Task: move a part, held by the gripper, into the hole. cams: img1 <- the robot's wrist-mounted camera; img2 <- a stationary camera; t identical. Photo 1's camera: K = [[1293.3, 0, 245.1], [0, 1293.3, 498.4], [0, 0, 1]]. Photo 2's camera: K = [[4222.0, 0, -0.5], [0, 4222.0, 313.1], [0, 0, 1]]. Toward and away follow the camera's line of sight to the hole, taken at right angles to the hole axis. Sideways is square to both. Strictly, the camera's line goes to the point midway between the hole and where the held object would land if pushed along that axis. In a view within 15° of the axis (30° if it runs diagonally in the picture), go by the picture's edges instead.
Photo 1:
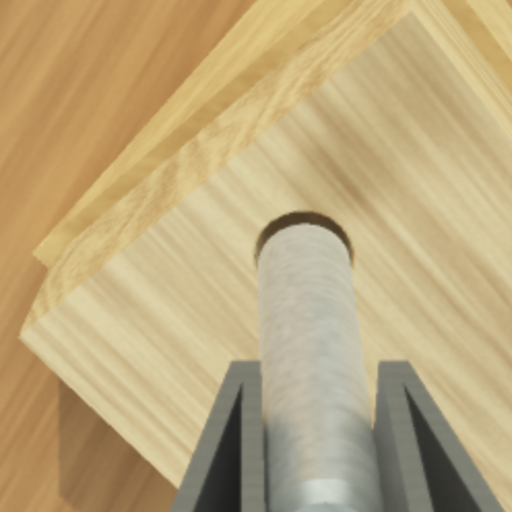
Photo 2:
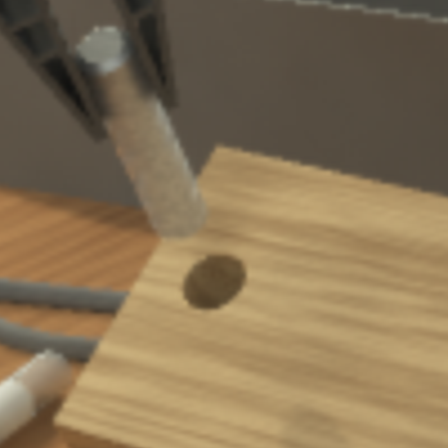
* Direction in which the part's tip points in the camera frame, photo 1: [0.00, -0.60, 0.80]
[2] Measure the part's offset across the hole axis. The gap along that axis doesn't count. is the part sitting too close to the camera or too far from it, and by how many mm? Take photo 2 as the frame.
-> too far from the camera, 5 mm
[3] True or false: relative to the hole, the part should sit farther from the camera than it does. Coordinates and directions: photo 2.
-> False
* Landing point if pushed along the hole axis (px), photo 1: [307, 217]
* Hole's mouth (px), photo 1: [303, 258]
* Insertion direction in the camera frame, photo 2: [0.39, 0.57, 0.72]
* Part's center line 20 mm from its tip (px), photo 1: [311, 362]
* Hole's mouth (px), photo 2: [213, 281]
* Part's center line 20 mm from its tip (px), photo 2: [147, 146]
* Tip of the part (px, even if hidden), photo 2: [182, 222]
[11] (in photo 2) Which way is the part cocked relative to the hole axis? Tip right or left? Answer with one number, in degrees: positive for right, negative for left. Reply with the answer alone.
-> -4
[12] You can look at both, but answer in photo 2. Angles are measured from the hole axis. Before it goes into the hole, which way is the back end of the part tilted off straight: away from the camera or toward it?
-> The back end is tilted 2° toward the camera.
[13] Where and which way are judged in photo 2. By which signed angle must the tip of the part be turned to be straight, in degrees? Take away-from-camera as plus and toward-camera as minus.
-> -2°
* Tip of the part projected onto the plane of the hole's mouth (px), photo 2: [206, 260]
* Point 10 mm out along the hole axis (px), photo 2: [191, 246]
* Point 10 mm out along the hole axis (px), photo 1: [299, 299]
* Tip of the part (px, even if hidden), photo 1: [303, 261]
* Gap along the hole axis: 11 mm
